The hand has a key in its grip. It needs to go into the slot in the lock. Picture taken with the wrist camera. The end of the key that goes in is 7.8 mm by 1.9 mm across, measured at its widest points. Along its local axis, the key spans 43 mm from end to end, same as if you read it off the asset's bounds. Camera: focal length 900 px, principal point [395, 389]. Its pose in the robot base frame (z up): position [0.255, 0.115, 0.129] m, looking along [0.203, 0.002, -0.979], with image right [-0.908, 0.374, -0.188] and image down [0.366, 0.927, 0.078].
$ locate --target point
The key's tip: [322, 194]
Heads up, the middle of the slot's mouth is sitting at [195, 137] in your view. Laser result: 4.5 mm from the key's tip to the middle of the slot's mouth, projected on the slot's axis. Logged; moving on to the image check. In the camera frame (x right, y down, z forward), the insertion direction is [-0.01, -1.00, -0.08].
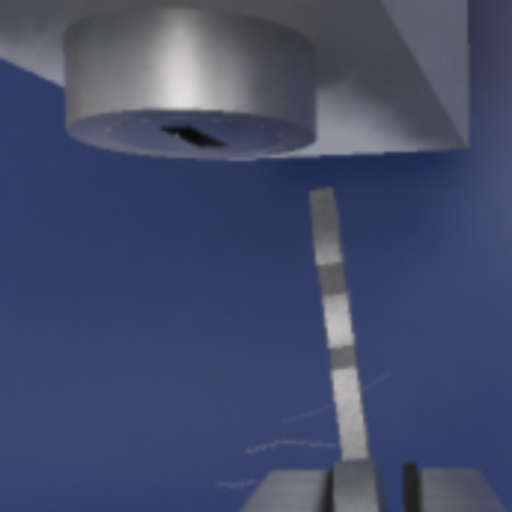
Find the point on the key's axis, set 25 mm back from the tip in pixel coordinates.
[363, 497]
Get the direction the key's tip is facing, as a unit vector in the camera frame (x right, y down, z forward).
[-0.14, -0.98, 0.14]
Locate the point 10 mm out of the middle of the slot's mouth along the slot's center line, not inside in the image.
[198, 261]
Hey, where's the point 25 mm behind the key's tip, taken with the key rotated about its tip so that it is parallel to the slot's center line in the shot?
[327, 494]
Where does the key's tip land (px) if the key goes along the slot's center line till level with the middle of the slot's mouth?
[321, 138]
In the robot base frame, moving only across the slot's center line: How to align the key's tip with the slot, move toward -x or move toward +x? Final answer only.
+x
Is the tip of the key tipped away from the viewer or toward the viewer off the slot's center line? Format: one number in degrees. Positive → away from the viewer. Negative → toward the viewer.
13.6
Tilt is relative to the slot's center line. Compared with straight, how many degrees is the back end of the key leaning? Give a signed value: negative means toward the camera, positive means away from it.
-13.6°
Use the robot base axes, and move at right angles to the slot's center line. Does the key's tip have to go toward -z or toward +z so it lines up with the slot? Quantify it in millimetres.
+z, 2.9 mm
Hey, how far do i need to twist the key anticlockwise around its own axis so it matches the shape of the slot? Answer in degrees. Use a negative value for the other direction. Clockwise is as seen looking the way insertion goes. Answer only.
10.4
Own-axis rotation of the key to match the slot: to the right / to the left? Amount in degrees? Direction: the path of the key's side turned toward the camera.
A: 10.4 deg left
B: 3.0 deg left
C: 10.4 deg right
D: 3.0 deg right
A
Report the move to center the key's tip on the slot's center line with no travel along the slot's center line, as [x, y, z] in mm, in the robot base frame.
[9.0, -3.6, 2.9]
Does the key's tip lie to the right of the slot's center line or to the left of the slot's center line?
Right
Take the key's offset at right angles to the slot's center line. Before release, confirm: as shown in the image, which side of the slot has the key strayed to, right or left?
Right
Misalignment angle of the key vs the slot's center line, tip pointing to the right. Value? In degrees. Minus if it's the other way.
-5.5
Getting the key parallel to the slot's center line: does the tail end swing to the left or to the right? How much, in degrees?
Left, 5.5 deg
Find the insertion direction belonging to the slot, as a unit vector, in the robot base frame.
[-0.37, -0.93, 0.00]
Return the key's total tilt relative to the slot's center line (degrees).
14.7 deg
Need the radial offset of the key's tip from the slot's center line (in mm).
10.2 mm
